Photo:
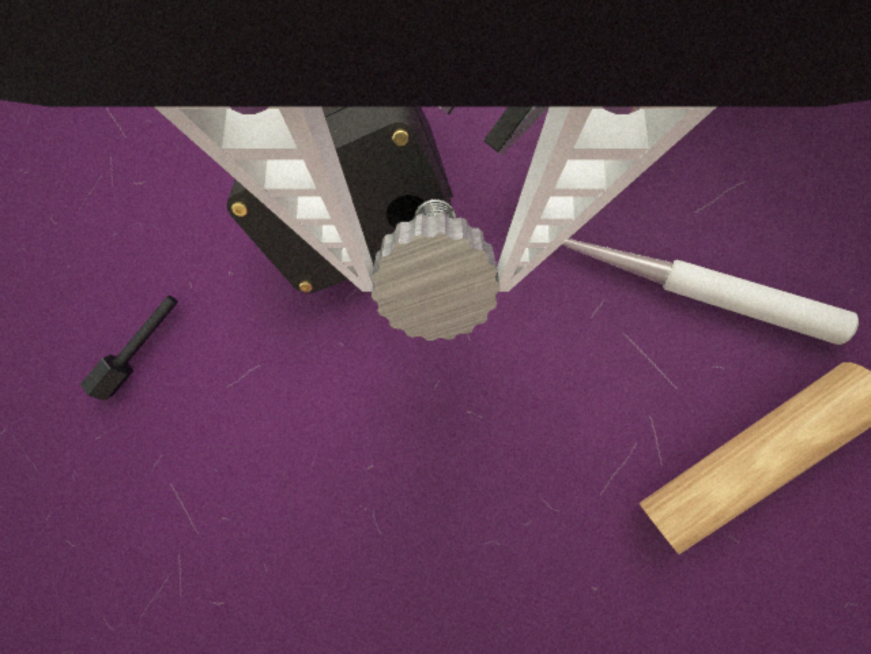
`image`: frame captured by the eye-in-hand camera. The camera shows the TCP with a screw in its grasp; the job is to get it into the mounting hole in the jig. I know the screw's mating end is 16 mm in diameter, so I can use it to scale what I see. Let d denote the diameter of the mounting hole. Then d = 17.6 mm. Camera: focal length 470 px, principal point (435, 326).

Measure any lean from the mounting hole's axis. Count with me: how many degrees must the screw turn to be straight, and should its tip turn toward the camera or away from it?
10 degrees, toward the camera.
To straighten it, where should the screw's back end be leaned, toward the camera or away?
It should be leaned away from the camera.
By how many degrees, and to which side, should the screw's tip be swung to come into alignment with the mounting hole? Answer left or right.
5 degrees, left
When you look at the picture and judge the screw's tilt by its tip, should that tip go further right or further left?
The tip should go further left.
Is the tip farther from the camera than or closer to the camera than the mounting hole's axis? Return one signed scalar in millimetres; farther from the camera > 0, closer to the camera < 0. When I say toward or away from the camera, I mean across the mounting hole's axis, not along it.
-4.0
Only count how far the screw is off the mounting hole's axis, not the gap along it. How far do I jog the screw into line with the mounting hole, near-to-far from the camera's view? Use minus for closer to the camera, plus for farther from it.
+4.0 mm
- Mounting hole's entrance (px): (407, 214)
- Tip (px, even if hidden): (435, 218)
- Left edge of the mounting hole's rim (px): (386, 217)
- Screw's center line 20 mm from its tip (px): (435, 244)
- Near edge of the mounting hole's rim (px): (404, 195)
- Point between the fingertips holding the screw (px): (435, 282)
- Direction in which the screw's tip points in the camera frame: [0.00, -0.63, 0.78]
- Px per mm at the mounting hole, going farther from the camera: 2.1
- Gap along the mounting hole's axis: 11.1 mm
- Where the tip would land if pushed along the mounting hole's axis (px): (432, 201)
